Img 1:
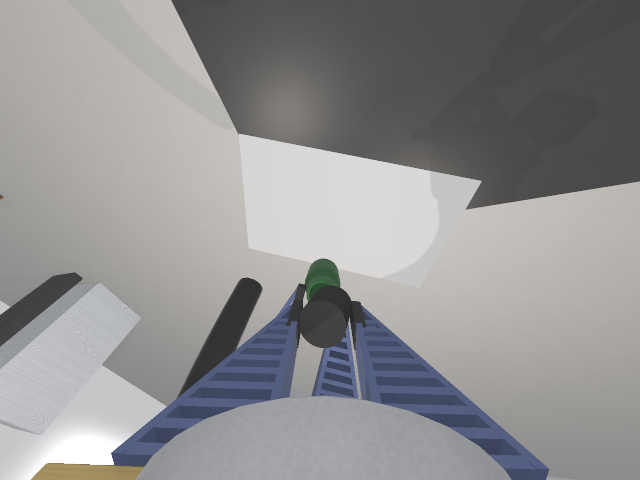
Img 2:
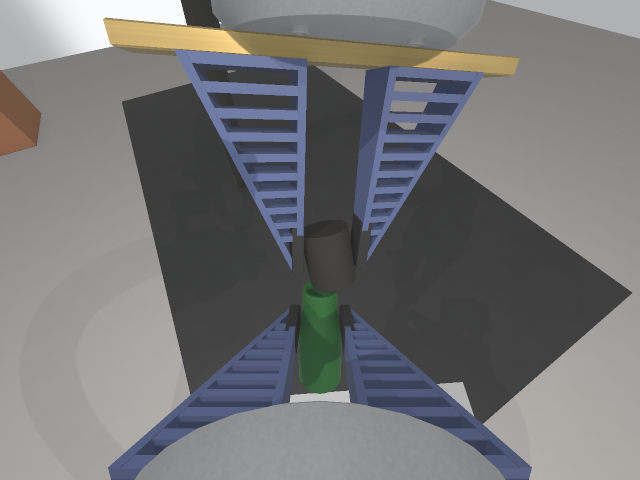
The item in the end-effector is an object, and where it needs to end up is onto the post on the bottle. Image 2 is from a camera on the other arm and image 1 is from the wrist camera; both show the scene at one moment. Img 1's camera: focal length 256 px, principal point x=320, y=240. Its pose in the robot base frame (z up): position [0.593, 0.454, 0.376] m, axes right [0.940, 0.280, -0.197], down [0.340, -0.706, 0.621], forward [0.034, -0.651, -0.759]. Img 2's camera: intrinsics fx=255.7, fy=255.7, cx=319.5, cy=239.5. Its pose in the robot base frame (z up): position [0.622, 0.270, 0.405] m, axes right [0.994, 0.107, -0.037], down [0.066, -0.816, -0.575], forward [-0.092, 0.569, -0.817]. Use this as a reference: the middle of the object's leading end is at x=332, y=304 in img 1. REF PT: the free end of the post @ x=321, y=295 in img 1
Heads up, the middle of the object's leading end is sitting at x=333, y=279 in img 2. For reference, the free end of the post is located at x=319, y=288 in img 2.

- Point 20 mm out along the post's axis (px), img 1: x=320, y=306
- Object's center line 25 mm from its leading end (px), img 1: x=323, y=321
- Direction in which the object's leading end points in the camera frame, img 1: [0.22, -0.08, 0.97]
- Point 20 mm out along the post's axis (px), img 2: x=319, y=254
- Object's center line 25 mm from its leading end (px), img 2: x=324, y=235
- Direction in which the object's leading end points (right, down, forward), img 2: [0.19, 0.91, 0.37]
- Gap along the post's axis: 6.6 mm
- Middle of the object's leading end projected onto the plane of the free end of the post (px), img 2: x=333, y=290
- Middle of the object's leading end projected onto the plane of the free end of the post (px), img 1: x=331, y=301

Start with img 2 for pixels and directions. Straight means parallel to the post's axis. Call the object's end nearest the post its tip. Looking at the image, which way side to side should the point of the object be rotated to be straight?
Left

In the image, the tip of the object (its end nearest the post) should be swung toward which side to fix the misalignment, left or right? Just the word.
left

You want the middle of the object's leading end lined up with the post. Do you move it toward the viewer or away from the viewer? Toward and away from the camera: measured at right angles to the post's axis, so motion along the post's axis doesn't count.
Away

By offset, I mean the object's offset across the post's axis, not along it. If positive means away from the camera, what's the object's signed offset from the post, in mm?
-1.9 mm
